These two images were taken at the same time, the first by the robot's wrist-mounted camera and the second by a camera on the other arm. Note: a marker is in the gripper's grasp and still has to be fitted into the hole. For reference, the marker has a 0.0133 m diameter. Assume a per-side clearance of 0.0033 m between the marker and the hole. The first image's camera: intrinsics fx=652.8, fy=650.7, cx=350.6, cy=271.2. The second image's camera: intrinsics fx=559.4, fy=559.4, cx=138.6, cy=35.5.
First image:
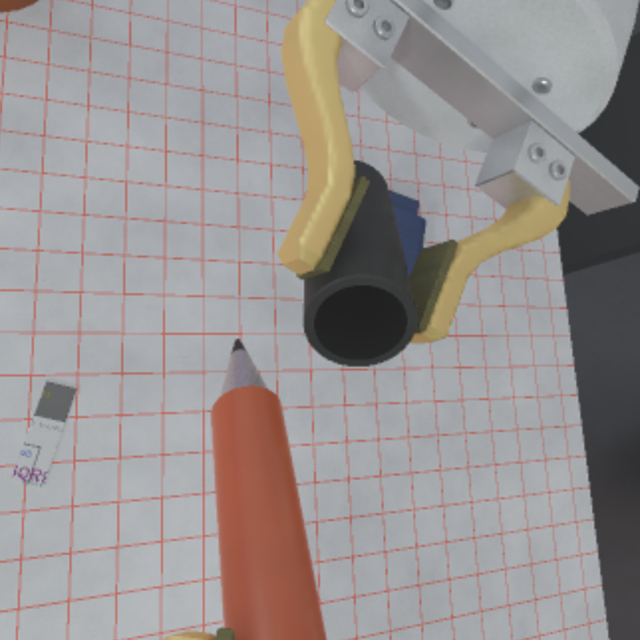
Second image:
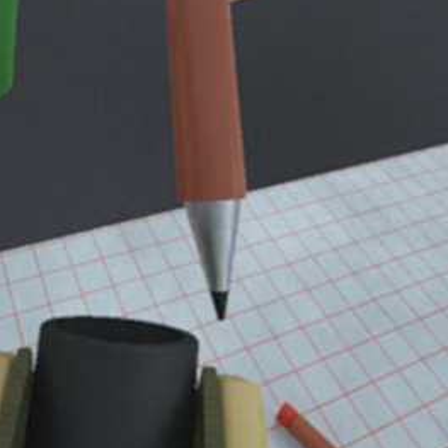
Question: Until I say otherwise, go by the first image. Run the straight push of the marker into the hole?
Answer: Not yet. Tilt the marker's back end 9.9° left, pivoting on its leading end. Shift the marker 26.2 mm right and 5.2 mm closer to the camera. Then guide it straight in.
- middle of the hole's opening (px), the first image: [360, 324]
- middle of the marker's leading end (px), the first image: [237, 341]
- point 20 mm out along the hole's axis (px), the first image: [367, 387]
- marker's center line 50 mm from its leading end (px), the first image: [263, 543]
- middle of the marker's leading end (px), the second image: [221, 320]
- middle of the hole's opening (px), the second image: [119, 329]
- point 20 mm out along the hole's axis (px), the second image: [132, 196]
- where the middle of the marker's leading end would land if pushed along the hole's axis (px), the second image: [221, 321]
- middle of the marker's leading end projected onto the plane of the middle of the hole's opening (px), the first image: [237, 340]

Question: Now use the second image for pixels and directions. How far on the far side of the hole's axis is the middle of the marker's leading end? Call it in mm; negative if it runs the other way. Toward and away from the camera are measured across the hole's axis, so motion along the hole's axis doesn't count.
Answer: 20.6

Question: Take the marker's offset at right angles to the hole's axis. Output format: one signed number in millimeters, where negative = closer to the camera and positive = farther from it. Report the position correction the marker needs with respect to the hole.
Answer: -20.6
